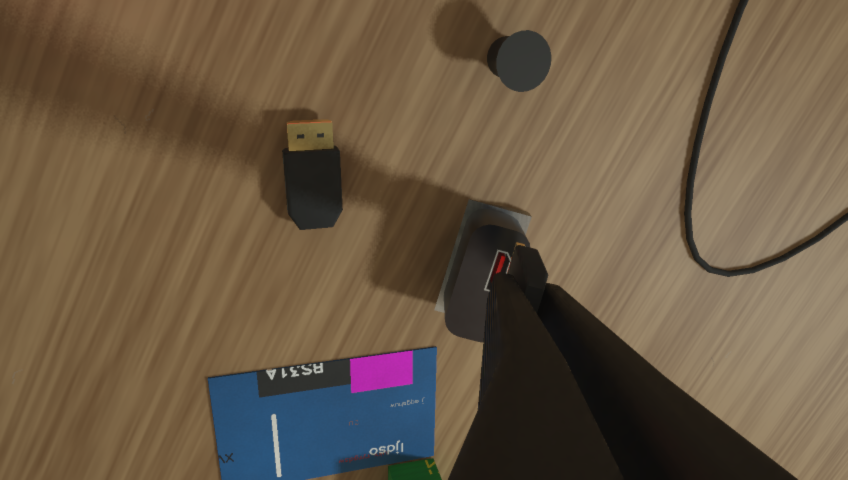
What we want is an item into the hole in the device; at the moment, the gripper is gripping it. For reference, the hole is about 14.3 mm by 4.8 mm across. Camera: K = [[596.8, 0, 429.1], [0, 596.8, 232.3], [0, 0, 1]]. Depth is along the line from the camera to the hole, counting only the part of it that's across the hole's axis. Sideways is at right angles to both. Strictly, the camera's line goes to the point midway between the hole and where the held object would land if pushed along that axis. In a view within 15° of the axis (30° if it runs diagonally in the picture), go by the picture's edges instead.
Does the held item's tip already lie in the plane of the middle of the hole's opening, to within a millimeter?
No
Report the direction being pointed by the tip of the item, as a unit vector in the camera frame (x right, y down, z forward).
[0.04, -0.28, 0.96]
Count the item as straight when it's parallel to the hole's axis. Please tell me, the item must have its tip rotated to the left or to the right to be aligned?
To the left.
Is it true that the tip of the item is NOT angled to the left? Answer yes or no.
yes
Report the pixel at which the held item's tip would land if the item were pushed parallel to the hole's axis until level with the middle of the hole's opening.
[514, 256]
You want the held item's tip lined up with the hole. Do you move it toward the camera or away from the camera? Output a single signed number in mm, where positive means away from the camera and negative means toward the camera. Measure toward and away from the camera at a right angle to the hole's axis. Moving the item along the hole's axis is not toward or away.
4
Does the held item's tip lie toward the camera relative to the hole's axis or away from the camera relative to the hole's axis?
Toward
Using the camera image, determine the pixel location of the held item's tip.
[516, 263]
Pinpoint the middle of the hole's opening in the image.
[498, 272]
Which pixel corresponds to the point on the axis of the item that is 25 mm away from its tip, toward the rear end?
[525, 291]
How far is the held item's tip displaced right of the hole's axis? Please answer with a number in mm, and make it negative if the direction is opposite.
7
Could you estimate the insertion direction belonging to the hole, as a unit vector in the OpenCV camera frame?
[0.00, -0.29, 0.96]
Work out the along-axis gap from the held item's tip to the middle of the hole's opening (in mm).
7 mm
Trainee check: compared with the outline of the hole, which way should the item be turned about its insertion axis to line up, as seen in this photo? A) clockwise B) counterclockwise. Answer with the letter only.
A
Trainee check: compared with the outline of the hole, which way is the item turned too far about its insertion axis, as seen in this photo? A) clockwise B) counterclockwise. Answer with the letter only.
B
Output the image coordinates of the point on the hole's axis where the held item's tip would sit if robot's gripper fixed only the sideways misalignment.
[501, 279]
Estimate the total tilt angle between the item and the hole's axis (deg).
2°
